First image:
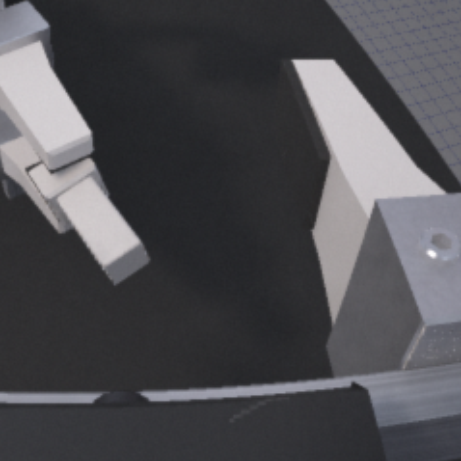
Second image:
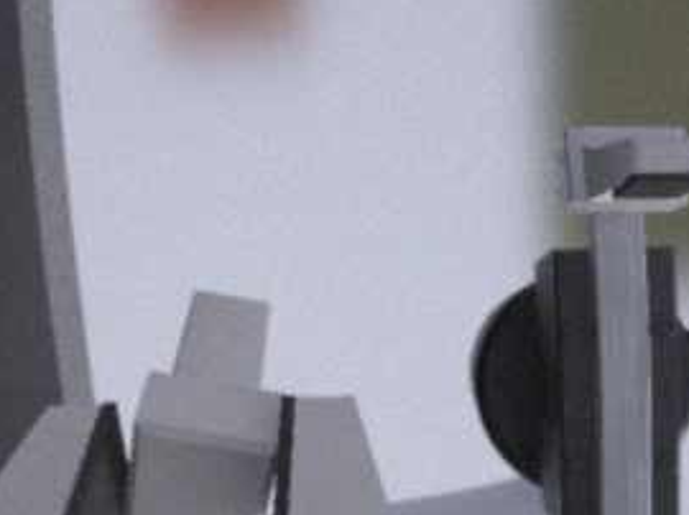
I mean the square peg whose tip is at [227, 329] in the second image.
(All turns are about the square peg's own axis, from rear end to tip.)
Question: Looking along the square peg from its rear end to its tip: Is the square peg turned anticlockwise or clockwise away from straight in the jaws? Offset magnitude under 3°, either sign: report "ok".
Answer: clockwise
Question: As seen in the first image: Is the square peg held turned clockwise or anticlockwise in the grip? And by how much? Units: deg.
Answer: anticlockwise, 14°
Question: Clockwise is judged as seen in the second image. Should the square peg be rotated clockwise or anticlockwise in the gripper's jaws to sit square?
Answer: anticlockwise
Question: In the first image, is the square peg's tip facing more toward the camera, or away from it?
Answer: toward
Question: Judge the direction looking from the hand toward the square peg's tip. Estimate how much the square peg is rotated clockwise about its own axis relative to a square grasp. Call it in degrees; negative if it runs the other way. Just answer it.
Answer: 14
